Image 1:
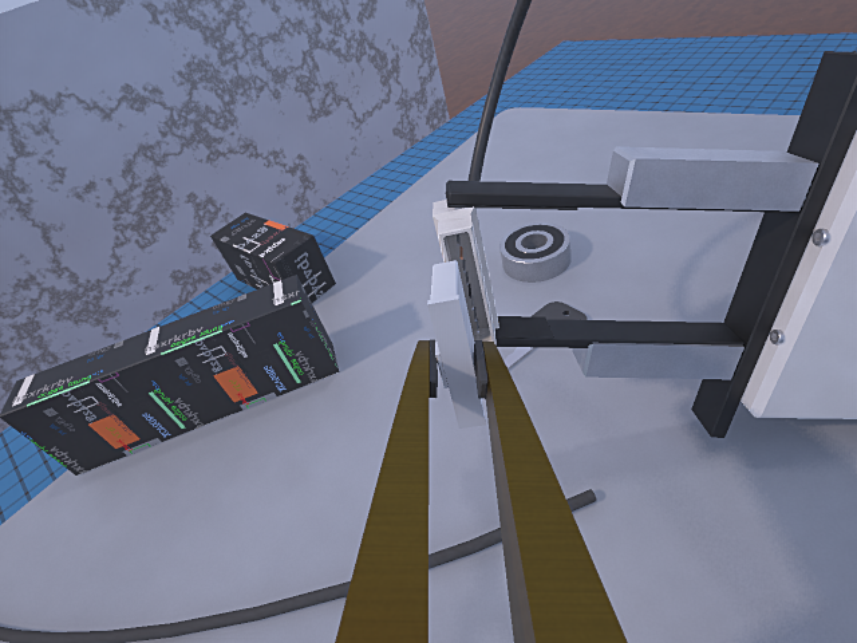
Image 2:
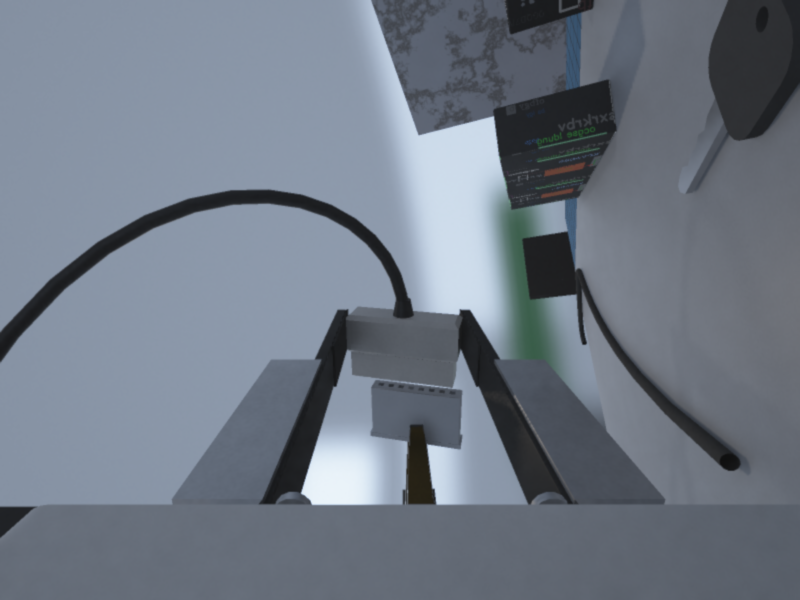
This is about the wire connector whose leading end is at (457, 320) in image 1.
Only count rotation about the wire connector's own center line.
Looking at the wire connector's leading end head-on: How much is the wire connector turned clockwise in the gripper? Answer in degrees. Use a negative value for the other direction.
14

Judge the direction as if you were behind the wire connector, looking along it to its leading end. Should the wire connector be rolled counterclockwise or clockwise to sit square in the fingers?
clockwise
